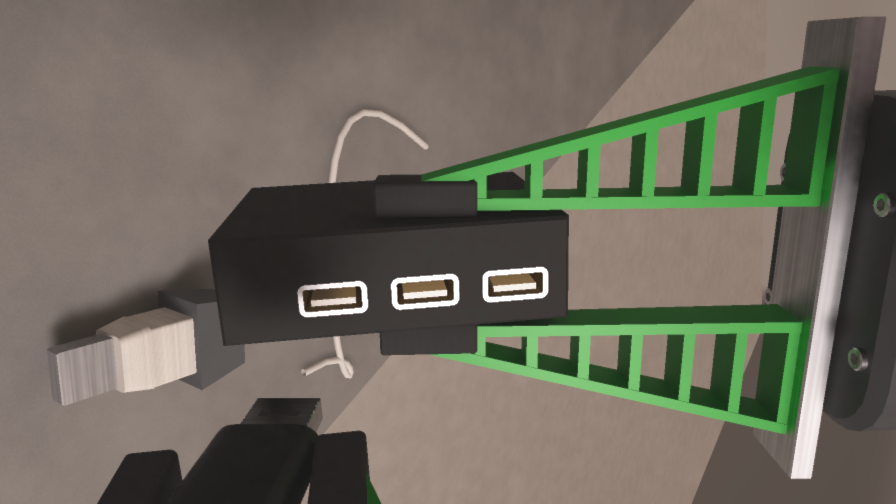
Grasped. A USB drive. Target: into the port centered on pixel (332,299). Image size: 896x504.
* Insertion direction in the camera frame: [-0.12, -0.28, 0.95]
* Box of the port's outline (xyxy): [302, 285, 363, 312]
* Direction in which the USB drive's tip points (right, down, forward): [0.07, -0.29, 0.96]
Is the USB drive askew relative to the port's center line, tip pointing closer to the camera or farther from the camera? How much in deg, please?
Closer, 3°
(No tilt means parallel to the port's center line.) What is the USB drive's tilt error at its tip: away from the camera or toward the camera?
The tip is off by 3° toward the camera.
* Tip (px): (290, 408)
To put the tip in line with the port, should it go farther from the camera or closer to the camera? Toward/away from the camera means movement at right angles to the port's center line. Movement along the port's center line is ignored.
Closer
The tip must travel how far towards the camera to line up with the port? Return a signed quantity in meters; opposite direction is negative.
+0.0131
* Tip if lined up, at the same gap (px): (327, 347)
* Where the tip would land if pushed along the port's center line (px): (302, 351)
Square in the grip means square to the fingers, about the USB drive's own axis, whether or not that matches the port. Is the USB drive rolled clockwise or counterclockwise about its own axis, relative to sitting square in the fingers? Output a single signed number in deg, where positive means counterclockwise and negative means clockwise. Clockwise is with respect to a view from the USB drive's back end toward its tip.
0
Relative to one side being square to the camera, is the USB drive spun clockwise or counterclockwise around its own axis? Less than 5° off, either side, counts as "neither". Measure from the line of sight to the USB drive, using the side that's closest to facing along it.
Counterclockwise
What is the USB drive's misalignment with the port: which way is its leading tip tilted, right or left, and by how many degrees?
Right, 10 degrees
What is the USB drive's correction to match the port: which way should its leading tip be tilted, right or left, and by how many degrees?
Left, 10 degrees
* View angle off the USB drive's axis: 34°
